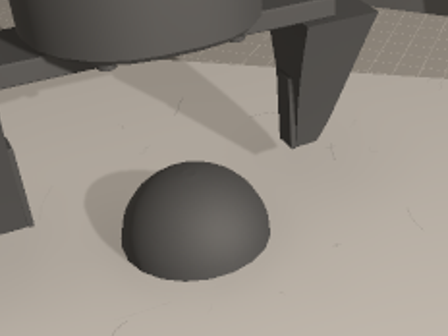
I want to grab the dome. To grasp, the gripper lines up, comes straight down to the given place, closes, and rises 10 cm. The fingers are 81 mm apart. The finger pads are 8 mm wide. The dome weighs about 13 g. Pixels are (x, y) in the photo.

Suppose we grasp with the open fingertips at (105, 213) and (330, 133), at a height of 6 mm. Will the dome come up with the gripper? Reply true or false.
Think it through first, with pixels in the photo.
Way in: clear.
The fingers overlap it by 11 mm from their tips.
They only catch its edge, so the first finger pushes it aside.
Answer: false
